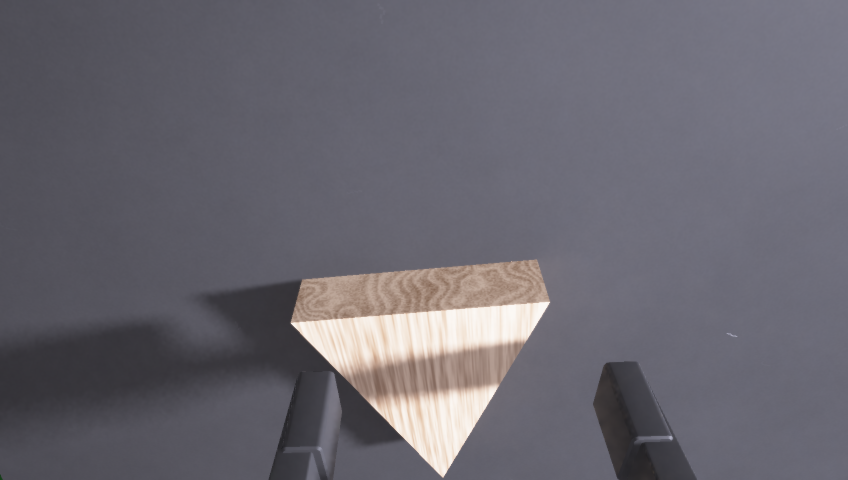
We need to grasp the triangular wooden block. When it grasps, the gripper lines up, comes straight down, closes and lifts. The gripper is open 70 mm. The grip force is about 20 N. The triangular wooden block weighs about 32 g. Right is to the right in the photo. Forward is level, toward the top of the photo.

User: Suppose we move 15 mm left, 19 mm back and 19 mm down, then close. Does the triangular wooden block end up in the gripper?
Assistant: Yes.

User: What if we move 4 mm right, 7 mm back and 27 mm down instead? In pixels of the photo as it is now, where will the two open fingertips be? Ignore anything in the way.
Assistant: (362, 335) and (580, 328)

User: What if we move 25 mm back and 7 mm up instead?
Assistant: (344, 465) and (586, 457)

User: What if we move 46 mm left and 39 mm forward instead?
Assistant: (115, 284) and (428, 275)
